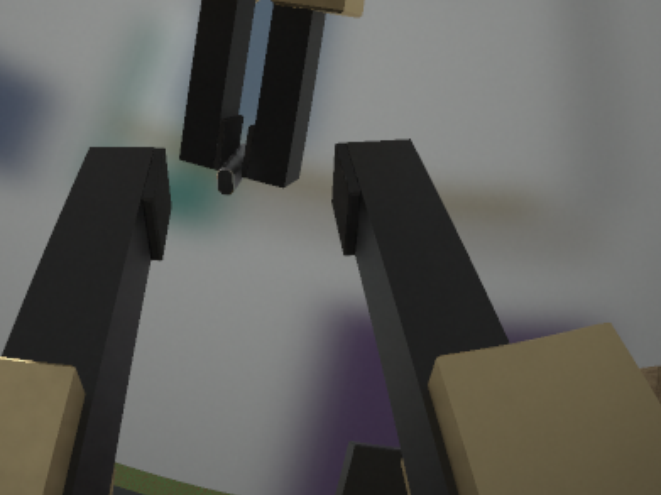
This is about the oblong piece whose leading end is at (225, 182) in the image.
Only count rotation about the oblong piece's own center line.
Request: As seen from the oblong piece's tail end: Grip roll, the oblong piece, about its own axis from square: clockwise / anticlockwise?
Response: Clockwise
